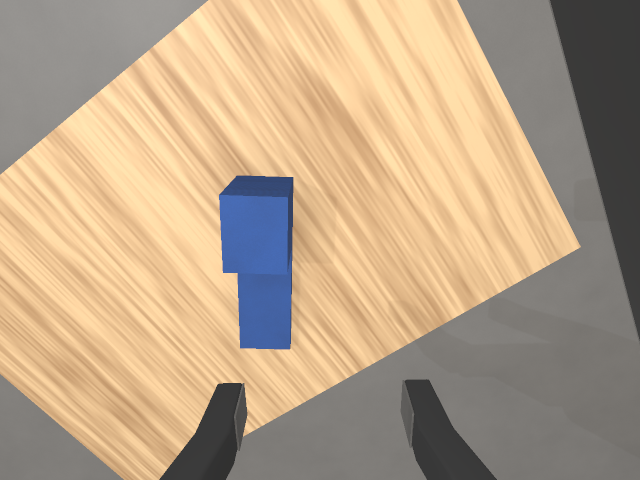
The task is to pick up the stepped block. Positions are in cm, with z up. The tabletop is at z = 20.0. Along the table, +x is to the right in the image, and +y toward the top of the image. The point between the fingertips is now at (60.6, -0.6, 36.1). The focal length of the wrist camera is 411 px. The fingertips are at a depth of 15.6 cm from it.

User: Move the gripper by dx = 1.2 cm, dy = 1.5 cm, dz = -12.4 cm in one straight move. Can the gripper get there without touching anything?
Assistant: No.

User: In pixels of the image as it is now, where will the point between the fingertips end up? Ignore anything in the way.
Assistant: (339, 243)
